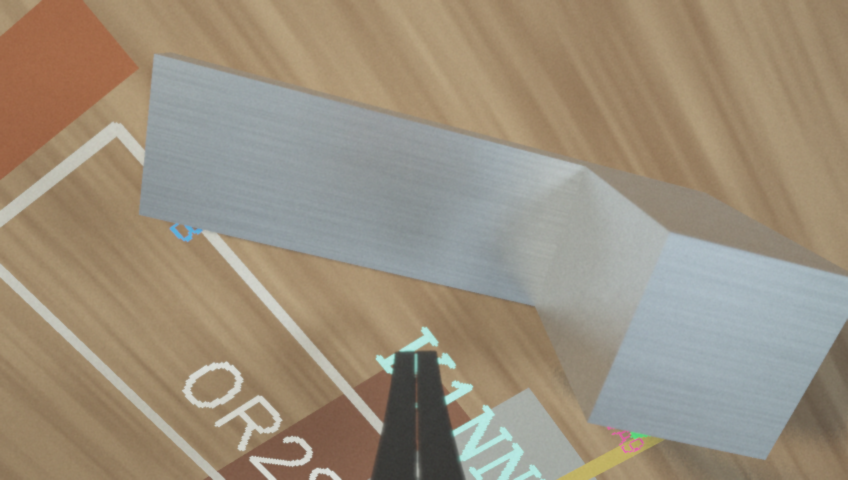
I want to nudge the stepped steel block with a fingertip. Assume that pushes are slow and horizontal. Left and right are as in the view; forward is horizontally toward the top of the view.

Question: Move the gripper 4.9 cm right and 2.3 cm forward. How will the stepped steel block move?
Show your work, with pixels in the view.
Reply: The push goes from (415, 360) to (643, 264).
In the view, it goes mostly right.
The center of mass is at (556, 253). Projected to the push's height, it's at (582, 292).
The push's line passes through the center of mass.
Pushing right, through the center of mass, slides it with almost no turn.
Answer: It slides along with almost no turn.

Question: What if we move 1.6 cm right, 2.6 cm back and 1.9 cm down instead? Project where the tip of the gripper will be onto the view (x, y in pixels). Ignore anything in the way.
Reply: (474, 403)

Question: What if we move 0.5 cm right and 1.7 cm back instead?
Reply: (435, 421)

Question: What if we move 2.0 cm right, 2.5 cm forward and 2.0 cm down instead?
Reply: (495, 227)

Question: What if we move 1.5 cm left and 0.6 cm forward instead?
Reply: (347, 337)

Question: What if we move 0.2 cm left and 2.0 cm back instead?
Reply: (407, 431)

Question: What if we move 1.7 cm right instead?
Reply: (490, 359)

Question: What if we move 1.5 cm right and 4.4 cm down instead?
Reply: (463, 280)
